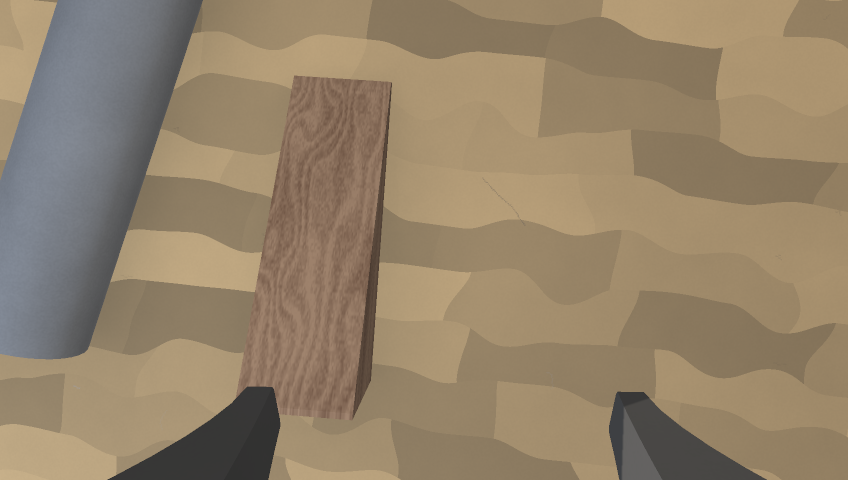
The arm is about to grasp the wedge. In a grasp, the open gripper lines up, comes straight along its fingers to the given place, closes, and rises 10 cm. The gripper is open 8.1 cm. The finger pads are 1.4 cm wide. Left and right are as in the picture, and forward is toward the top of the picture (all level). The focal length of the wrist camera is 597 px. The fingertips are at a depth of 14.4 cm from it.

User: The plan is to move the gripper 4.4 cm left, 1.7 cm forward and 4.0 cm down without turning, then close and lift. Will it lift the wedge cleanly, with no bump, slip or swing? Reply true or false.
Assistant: true

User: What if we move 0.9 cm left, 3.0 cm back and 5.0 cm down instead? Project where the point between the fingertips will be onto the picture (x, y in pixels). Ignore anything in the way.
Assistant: [416, 450]

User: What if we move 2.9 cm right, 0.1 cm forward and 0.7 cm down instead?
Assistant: [559, 396]
